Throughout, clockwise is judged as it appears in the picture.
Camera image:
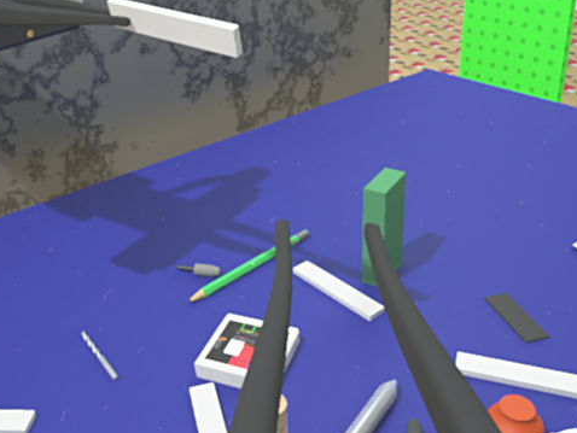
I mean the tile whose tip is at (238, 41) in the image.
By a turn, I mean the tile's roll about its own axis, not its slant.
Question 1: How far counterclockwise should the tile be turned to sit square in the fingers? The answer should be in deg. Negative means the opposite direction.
-15
